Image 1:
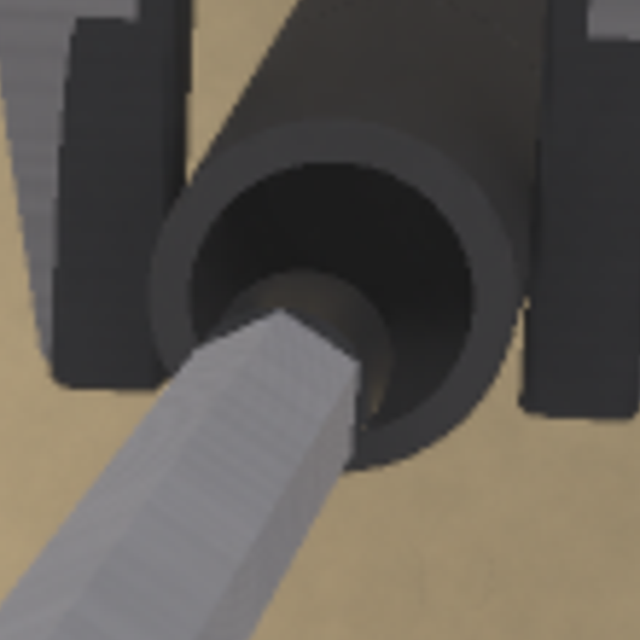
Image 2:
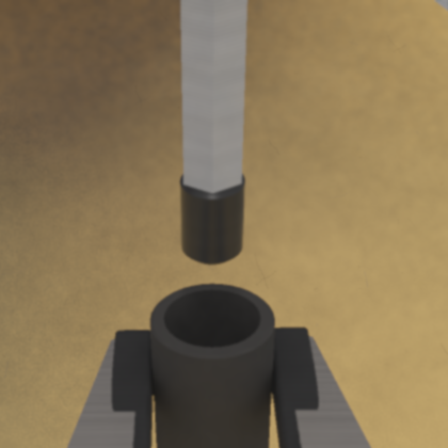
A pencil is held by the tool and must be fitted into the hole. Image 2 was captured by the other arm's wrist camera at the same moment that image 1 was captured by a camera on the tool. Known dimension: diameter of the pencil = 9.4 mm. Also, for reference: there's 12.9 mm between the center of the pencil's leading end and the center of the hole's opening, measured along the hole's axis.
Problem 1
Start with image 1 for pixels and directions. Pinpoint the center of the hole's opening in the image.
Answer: [330, 299]

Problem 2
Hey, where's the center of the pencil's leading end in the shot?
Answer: [303, 355]

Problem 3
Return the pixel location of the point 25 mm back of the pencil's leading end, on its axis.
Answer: [244, 445]

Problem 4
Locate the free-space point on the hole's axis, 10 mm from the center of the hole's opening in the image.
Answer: [309, 344]

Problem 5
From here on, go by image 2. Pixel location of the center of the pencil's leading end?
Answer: [211, 250]

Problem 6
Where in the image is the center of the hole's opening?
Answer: [211, 317]

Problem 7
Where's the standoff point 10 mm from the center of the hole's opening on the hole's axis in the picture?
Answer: [211, 265]

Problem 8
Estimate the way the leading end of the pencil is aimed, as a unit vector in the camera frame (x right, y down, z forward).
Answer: [0.07, 0.75, 0.66]

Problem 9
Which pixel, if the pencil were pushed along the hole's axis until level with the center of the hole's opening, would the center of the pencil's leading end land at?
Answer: [212, 318]

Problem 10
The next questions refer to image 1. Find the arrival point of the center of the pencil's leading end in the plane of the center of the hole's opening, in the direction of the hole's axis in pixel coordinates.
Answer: [330, 297]

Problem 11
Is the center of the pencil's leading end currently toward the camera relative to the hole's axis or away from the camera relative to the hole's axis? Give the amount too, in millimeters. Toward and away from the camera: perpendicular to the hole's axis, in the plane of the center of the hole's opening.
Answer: 0.1 mm toward

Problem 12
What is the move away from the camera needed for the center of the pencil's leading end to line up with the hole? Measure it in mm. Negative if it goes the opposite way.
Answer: 0.1

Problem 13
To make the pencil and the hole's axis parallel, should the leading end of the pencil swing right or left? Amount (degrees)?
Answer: 2 degrees left

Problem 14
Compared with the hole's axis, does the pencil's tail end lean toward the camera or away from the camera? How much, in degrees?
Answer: 4 degrees toward

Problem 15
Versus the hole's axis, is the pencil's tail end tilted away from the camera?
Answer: no

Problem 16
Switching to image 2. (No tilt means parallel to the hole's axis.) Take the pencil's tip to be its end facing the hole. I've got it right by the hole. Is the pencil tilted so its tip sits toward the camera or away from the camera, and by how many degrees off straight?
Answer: Tip away from the camera, 4°

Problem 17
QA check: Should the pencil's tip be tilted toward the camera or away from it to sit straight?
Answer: The tip should be tilted 4° toward the camera.
